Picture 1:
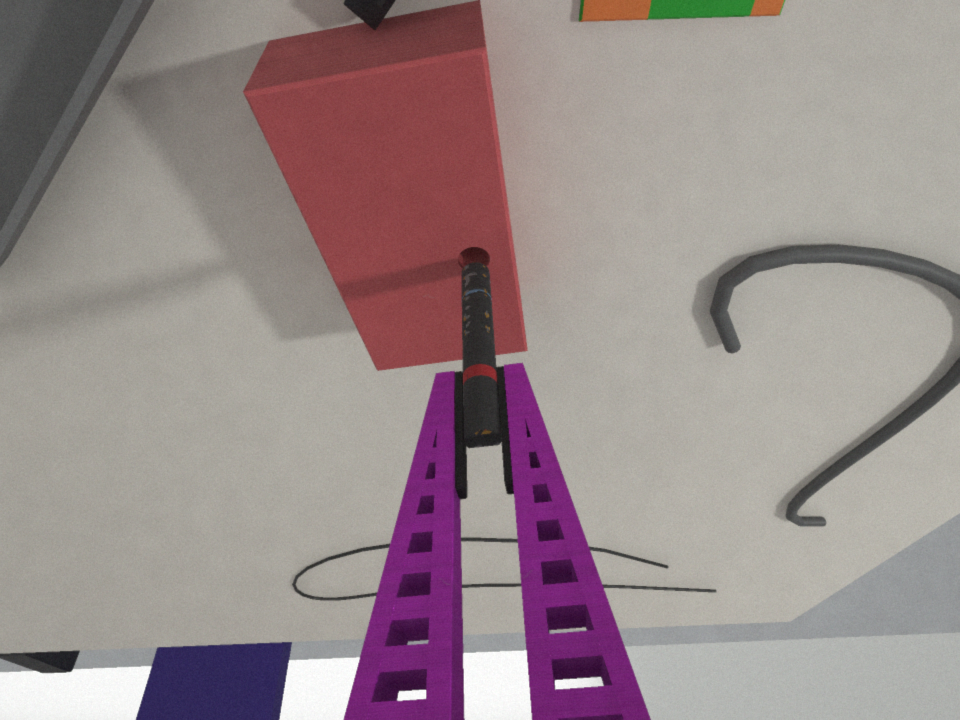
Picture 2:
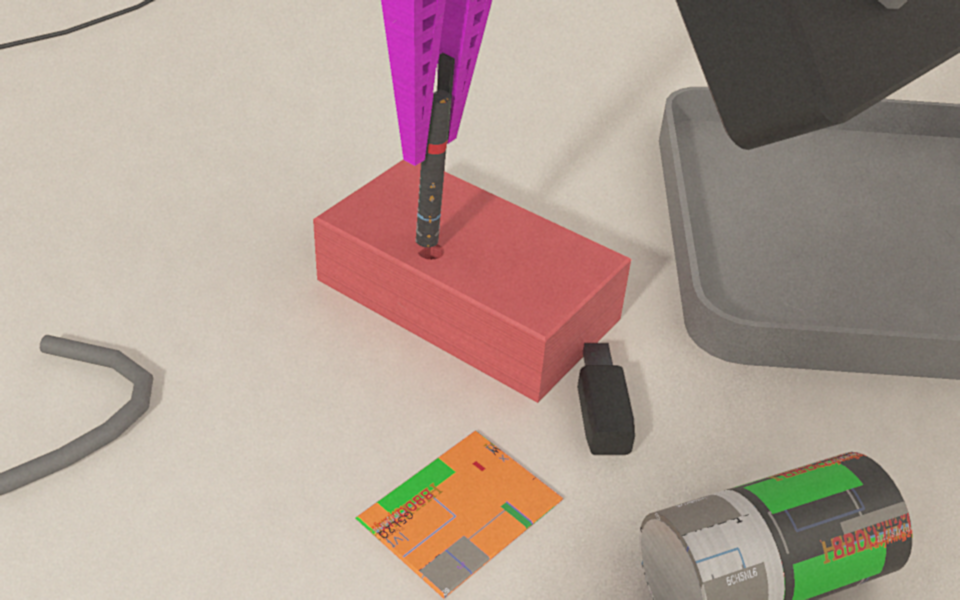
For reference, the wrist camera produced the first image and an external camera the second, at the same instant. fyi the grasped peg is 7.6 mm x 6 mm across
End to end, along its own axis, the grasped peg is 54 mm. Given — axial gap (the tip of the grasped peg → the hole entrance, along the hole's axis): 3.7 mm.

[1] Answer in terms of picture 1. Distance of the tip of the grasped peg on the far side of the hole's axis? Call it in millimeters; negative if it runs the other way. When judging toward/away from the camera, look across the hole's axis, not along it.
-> +1.7
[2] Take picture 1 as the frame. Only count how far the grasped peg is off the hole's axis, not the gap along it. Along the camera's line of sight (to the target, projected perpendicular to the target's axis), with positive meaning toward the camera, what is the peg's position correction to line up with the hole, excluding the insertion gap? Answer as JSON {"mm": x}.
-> {"mm": 1.7}
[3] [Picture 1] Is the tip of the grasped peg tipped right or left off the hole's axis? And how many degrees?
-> 0°
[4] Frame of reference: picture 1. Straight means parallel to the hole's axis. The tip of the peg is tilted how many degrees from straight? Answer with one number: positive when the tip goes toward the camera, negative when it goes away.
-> -3°
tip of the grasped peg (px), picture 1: [475, 273]
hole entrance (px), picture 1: [473, 259]
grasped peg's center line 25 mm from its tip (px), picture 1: [478, 340]
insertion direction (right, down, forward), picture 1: [-0.04, -0.77, 0.64]
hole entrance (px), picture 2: [430, 251]
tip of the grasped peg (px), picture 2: [426, 239]
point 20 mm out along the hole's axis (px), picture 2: [432, 200]
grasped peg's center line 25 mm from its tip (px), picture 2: [431, 176]
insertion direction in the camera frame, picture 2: [-0.05, 0.75, 0.66]
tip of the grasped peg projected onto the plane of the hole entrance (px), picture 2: [426, 249]
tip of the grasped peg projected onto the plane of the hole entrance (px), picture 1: [475, 264]
